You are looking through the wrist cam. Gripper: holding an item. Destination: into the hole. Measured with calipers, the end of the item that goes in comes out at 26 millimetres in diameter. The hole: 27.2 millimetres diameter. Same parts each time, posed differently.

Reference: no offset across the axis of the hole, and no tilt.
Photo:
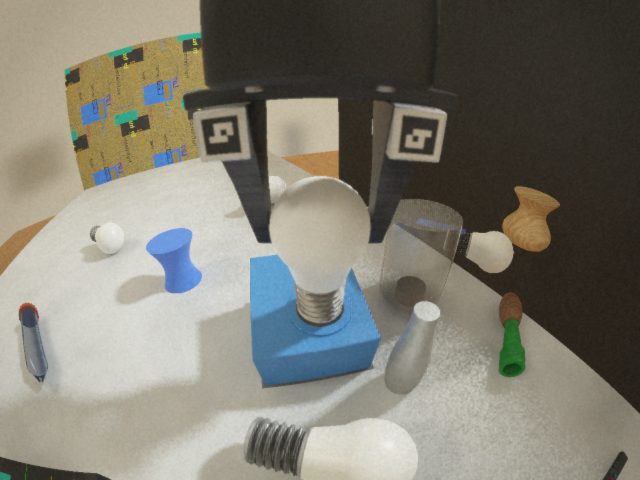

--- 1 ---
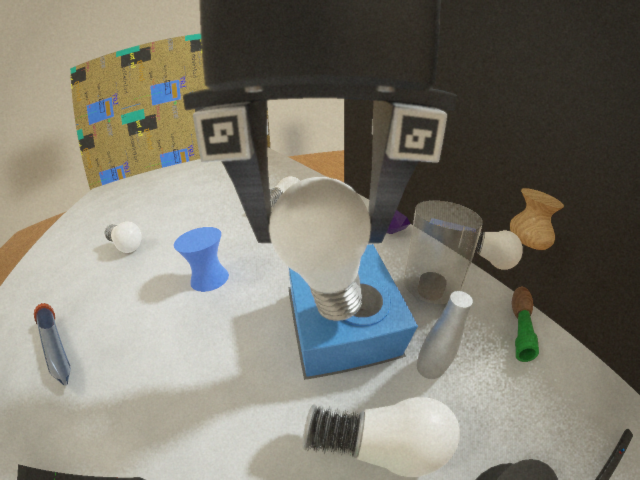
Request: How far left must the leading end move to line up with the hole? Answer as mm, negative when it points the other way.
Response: -12.2
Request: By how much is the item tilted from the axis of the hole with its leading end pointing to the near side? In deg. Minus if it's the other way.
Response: -4
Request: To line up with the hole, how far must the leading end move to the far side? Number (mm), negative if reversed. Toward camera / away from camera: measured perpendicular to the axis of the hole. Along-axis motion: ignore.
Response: 10.8
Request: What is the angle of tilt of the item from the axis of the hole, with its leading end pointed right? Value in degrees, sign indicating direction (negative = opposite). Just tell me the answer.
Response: 11
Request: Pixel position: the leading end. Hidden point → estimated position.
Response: (339, 302)
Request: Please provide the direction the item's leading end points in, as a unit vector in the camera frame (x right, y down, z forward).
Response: [0.21, 0.76, 0.62]

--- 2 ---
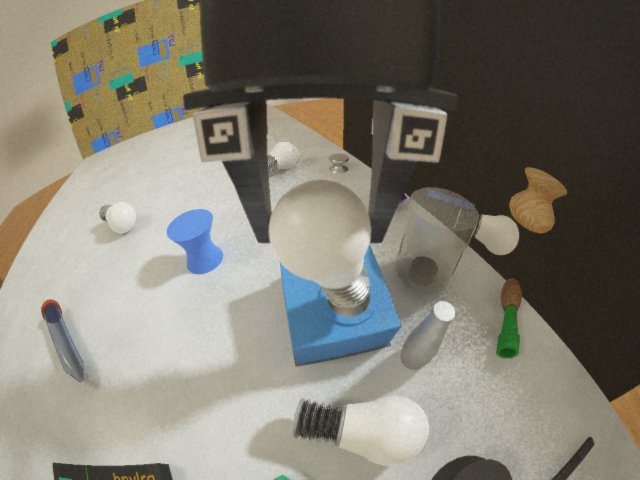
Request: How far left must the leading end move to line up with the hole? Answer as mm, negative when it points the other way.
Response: -0.8
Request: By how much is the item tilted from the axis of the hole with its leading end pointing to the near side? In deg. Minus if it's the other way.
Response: -5
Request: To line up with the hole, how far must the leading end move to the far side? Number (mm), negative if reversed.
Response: 2.4
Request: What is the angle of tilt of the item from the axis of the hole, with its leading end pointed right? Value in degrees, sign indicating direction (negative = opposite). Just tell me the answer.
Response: 18
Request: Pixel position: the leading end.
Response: (349, 289)
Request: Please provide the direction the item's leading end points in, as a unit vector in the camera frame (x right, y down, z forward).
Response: [0.31, 0.61, 0.73]
